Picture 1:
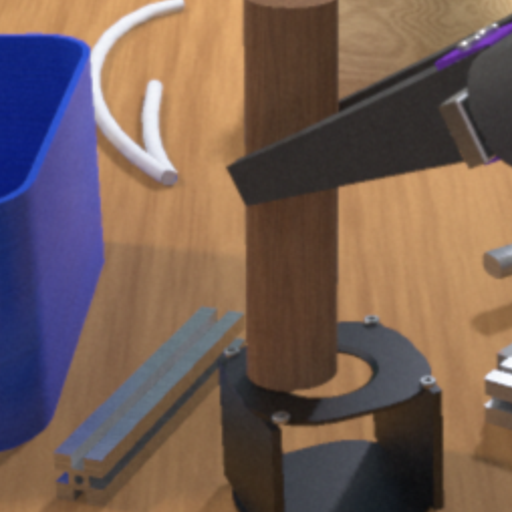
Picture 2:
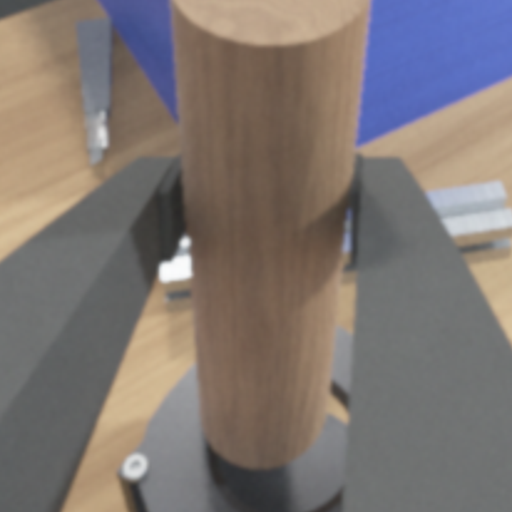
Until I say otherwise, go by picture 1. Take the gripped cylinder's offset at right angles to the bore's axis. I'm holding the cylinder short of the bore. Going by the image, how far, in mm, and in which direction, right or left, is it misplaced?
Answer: 8.7 mm, left

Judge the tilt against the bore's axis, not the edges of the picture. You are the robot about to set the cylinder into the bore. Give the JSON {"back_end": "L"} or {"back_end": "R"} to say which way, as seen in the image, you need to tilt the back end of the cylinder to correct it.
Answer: {"back_end": "L"}
